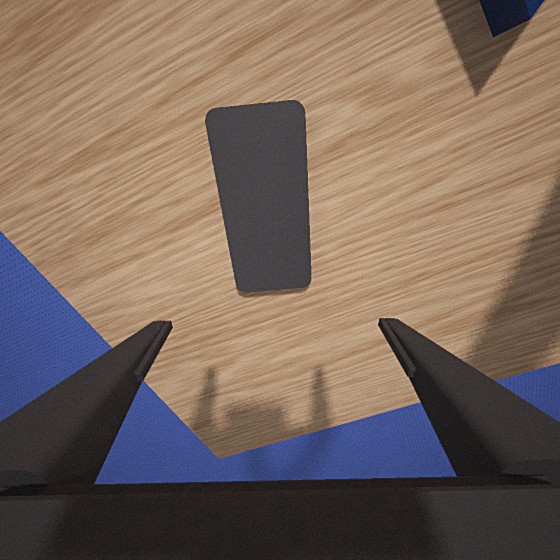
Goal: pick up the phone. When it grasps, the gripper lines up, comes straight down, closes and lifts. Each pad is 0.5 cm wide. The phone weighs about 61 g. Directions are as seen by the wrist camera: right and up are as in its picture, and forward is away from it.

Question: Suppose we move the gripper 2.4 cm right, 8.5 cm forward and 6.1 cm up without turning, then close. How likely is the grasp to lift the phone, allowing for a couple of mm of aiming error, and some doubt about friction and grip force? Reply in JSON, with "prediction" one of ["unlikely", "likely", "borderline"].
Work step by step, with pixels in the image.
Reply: Open fingertips: (246, 229) and (369, 228)
Their height above the table: 0.5 cm
Way in: a finger hits the phone at (245, 232).
Answer: {"prediction": "unlikely"}

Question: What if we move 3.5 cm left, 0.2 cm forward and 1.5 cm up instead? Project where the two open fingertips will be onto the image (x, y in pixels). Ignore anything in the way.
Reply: (101, 291) and (305, 289)

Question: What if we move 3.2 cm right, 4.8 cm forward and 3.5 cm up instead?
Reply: (250, 258) and (399, 257)

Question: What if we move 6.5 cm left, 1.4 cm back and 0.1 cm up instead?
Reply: (4, 327) and (239, 325)

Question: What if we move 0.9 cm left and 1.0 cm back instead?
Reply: (143, 327) and (366, 324)

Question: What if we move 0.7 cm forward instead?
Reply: (178, 321) and (372, 319)

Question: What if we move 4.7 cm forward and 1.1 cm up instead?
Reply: (202, 295) and (351, 293)

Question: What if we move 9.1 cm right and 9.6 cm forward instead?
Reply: (326, 304) and (442, 303)

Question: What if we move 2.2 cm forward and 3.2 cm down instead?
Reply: (187, 373) and (363, 371)
